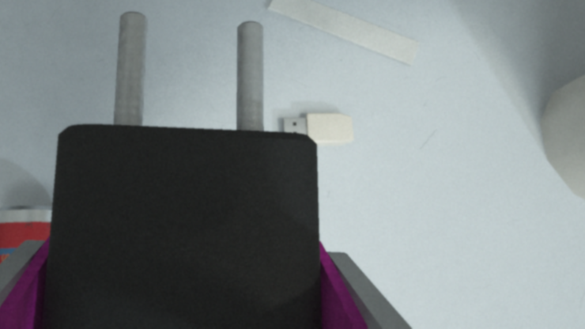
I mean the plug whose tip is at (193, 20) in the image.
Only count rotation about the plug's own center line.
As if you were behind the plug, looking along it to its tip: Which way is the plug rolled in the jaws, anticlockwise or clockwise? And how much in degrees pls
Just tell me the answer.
6° clockwise

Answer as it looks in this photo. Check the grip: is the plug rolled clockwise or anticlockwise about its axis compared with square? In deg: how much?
6° clockwise

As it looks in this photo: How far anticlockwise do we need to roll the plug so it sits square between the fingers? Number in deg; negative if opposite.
6
